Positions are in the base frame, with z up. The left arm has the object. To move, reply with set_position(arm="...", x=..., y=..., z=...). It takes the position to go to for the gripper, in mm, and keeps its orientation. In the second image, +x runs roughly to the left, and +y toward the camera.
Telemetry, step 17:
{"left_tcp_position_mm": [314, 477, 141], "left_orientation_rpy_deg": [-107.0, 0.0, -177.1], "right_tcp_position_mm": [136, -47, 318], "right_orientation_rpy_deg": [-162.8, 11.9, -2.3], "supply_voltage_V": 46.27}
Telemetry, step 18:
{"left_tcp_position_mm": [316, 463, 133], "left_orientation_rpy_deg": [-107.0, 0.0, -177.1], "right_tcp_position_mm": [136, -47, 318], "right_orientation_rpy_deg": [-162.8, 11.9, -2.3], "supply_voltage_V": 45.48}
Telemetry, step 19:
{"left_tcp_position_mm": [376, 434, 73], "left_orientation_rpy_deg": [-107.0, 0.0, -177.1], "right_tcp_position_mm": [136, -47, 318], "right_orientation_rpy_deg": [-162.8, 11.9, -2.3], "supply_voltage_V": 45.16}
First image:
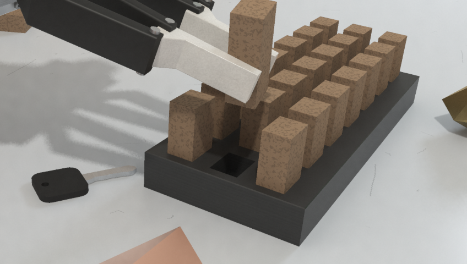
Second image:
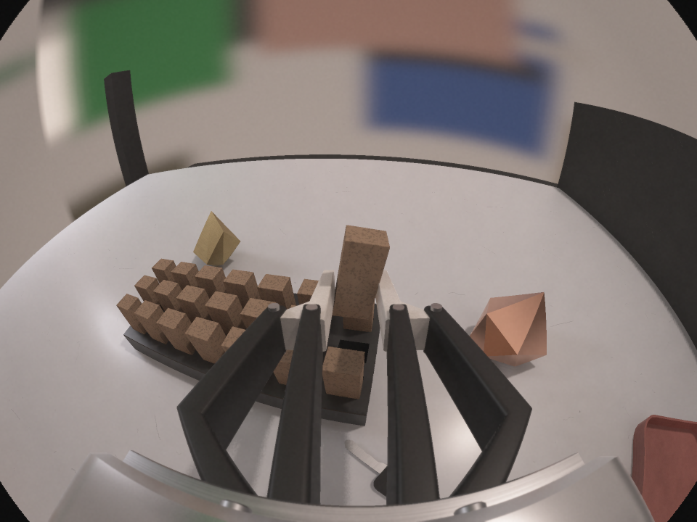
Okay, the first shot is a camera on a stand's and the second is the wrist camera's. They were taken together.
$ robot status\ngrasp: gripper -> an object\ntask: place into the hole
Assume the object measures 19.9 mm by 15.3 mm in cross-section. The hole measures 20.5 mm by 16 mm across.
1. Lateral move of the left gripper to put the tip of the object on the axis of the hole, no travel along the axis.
set_position(arm="left", x=375, y=437, z=73)
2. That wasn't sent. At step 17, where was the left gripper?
[314, 477, 141]
